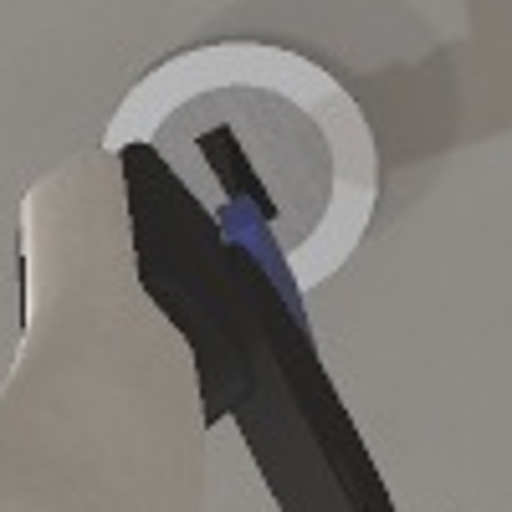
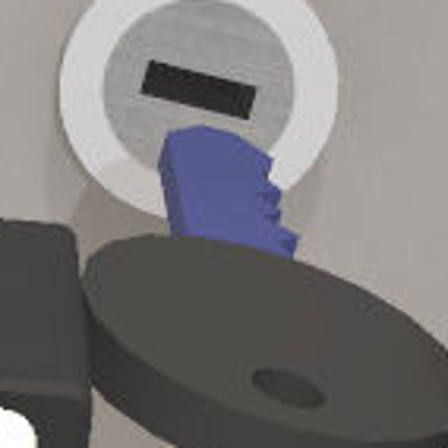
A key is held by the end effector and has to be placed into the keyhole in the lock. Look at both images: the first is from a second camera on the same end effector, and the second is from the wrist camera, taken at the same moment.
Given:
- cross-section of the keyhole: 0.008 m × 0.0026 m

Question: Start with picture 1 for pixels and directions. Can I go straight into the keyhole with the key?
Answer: Yes. It's lined up and straight, so slide it straight in.

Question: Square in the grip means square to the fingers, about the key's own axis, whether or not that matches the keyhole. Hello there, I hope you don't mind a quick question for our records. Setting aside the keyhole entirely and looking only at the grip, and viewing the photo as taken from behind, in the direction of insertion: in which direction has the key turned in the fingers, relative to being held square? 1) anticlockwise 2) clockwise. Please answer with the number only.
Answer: 2
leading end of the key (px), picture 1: [250, 227]
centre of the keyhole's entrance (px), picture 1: [237, 177]
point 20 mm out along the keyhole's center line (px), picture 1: [266, 288]
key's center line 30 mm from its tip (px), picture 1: [303, 429]
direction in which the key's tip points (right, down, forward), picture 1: [0.02, -0.19, 0.98]
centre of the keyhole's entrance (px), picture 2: [198, 90]
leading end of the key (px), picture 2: [214, 144]
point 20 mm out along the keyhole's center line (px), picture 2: [227, 205]
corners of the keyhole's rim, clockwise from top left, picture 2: [149, 59], [258, 86], [247, 120], [139, 93]
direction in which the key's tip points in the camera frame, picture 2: [0.02, -0.19, 0.98]
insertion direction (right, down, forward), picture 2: [0.01, -0.19, 0.98]
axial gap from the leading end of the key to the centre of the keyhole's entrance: 9.9 mm
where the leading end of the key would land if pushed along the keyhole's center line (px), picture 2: [200, 90]
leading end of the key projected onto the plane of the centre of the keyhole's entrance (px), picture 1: [236, 175]

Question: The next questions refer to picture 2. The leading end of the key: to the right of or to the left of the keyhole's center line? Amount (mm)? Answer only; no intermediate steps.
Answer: right, 0.1 mm

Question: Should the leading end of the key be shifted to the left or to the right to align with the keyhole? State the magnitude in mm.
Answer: left, 0.1 mm
